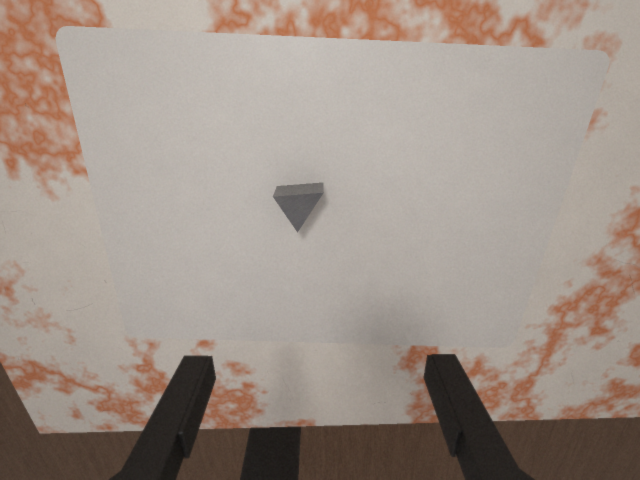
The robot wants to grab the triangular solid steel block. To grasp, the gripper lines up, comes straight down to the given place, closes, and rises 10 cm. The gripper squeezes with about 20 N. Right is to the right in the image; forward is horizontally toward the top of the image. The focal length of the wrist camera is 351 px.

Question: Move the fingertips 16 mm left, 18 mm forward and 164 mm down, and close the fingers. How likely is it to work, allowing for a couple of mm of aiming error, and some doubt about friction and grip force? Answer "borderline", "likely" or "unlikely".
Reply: likely

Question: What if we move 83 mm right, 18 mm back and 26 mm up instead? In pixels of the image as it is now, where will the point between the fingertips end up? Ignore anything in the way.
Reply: [570, 463]

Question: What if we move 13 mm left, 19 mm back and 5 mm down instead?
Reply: [287, 394]
